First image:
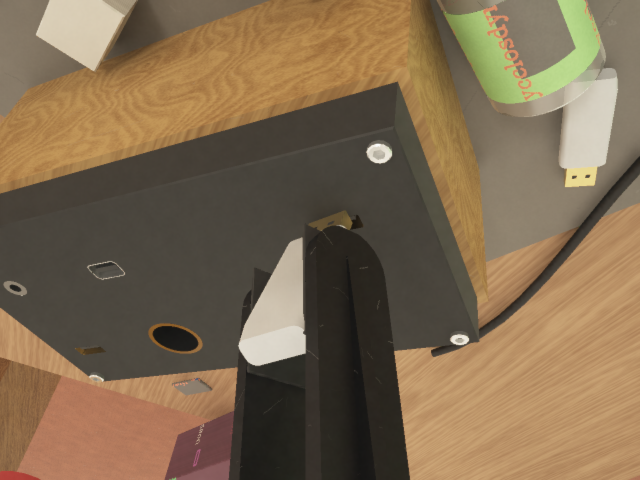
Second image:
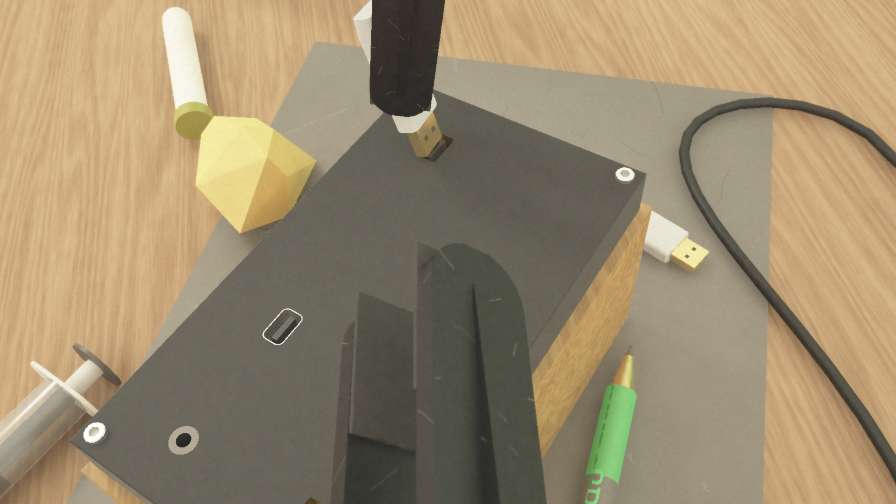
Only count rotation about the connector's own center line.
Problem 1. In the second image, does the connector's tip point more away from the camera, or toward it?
away
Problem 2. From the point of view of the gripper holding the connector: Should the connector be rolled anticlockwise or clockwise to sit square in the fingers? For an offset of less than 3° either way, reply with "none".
anticlockwise
